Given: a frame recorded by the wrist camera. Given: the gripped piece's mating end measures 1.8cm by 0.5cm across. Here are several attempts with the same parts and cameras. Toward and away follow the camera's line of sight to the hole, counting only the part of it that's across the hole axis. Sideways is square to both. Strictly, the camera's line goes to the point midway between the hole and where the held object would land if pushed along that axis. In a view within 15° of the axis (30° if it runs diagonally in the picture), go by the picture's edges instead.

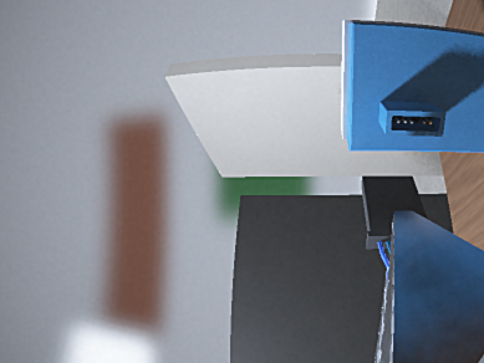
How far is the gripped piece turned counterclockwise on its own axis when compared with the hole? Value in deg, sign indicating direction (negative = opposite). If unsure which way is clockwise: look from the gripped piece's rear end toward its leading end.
0
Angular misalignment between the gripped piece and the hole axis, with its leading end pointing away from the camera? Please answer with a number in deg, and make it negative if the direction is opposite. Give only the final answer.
-9
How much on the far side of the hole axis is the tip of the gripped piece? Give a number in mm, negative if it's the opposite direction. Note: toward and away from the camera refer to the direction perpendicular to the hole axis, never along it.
8.6
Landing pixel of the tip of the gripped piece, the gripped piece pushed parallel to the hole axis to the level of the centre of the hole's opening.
(382, 168)

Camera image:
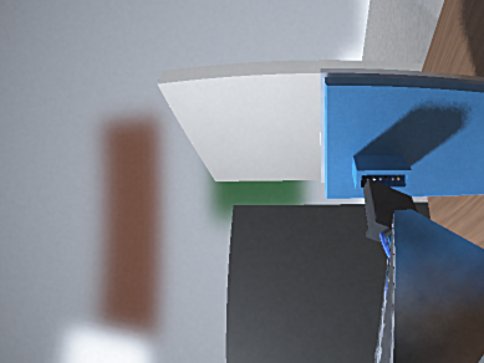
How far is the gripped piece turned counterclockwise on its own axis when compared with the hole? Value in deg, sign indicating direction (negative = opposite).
-24
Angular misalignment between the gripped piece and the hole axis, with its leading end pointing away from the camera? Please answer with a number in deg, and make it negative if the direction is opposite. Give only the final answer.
2
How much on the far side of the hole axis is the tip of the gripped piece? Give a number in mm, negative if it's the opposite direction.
-1.8
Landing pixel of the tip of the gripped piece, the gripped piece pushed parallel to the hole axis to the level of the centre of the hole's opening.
(381, 177)

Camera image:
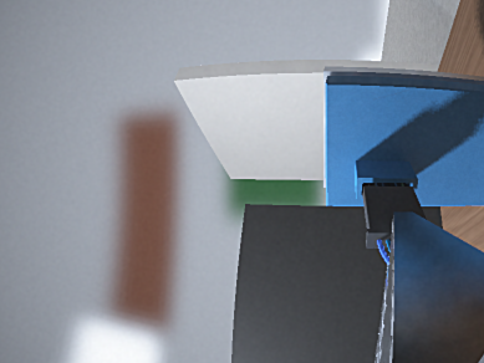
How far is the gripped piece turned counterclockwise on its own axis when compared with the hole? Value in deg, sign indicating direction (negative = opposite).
0
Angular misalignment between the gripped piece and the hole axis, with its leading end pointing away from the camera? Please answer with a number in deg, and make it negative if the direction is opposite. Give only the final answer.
0
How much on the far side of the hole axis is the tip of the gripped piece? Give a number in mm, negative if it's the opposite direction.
0.0
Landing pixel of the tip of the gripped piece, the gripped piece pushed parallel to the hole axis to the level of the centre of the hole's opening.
(387, 189)

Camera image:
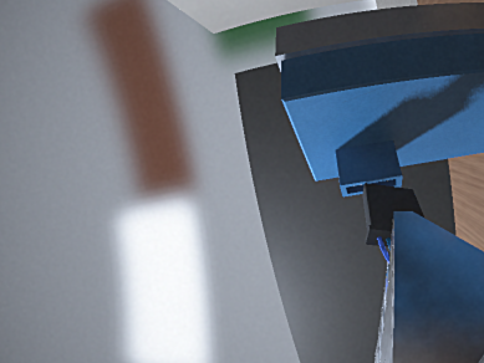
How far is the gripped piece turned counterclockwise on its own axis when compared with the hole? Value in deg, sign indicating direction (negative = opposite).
-18
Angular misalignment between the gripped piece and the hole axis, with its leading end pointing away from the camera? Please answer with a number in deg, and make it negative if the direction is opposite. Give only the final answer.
35
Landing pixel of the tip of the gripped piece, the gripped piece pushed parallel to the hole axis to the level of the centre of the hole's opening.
(386, 184)
